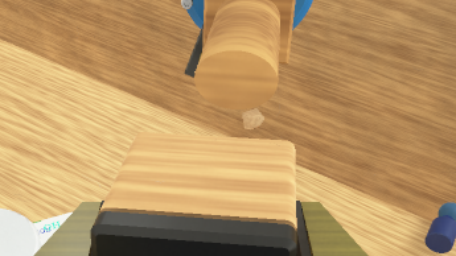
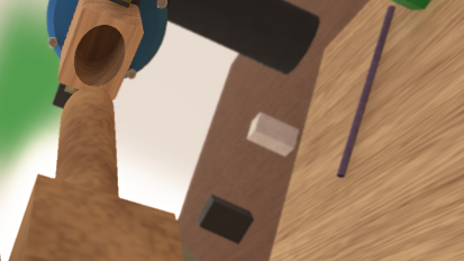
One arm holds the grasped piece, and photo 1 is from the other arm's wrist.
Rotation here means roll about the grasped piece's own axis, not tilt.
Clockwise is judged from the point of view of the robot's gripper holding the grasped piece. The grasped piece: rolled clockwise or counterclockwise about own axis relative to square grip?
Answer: clockwise
